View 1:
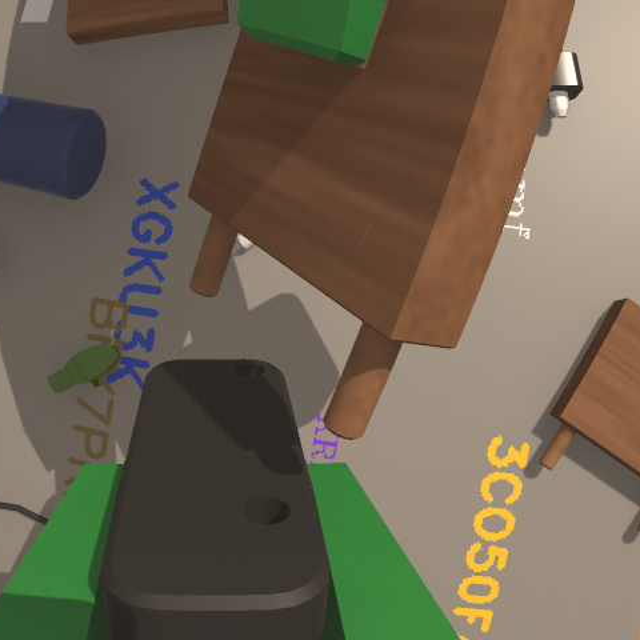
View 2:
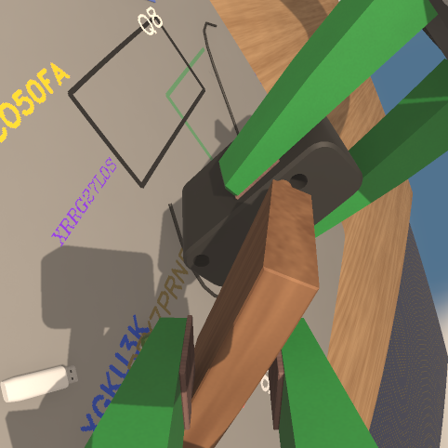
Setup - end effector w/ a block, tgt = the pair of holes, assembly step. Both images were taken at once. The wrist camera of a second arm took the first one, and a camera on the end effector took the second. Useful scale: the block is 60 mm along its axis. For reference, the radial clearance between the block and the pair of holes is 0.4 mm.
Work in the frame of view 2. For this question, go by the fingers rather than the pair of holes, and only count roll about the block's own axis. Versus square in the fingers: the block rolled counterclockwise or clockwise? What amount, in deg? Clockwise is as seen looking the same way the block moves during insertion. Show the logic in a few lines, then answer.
Across its leading end, its midline runs from (245, 245) to (260, 252)
Square in the fingers, that would run from (244, 248) to (261, 249)
So it's rolled about 21° clockwise
Answer: 21 degrees clockwise
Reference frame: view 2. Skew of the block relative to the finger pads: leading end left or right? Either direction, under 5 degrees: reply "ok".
Right
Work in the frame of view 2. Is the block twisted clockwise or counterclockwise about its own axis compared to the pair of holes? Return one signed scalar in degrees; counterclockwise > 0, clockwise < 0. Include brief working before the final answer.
Across its leading end, its midline runs from (245, 245) to (260, 252)
Matched to the pair of holes, that would run from (247, 243) to (258, 254)
So it's rolled about 24° counterclockwise
Answer: 24
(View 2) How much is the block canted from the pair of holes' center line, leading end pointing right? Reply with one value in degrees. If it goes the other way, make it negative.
10
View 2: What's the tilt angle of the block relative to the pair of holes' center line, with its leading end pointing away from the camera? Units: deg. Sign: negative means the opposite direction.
15
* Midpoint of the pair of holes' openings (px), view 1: (256, 426)
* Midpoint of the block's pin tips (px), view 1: (259, 349)
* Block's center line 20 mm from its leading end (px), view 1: (302, 228)
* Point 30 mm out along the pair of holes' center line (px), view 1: (259, 246)
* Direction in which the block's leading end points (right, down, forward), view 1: [-0.30, 0.93, 0.22]
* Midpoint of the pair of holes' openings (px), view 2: (247, 223)
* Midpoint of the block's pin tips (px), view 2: (253, 248)
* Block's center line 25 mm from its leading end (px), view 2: (245, 292)
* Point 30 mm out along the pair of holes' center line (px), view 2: (260, 285)
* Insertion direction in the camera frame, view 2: [-0.10, -0.55, 0.83]
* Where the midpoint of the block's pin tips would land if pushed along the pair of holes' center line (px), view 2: (247, 222)
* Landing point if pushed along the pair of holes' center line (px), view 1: (257, 427)
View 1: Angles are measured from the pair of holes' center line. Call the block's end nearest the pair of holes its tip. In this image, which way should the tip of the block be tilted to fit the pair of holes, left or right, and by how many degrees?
Right, 18 degrees
